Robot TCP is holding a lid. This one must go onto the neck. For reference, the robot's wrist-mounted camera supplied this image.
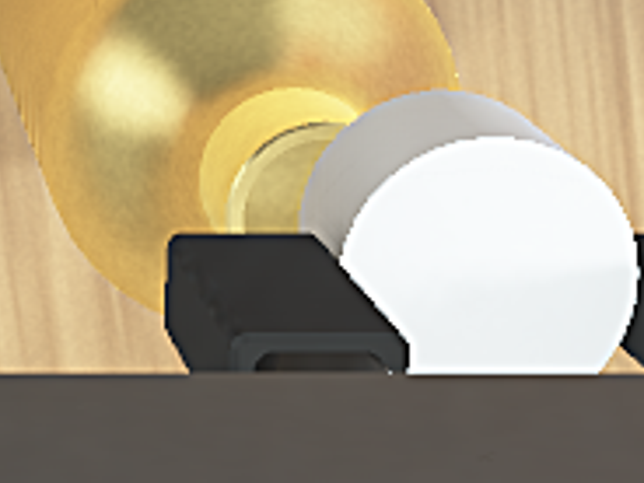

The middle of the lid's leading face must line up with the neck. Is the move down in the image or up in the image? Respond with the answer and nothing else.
down
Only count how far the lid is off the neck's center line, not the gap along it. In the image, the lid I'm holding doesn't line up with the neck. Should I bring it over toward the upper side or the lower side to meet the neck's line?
lower
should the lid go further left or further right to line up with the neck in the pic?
further left
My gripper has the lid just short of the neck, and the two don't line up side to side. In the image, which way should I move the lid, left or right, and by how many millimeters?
Left, 5.9 mm
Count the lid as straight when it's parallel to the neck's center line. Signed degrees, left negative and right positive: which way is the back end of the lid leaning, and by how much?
-2°
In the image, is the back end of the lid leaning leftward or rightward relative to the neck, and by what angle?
Leftward, 2°
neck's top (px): [323, 217]
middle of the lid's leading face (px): [434, 221]
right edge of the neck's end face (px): [420, 217]
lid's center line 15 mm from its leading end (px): [480, 274]
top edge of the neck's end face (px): [328, 122]
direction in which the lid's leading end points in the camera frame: [0.05, -0.25, 0.97]
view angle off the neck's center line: 17°
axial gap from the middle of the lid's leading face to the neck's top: 10.0 mm
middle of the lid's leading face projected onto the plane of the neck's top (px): [403, 190]
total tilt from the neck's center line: 2°
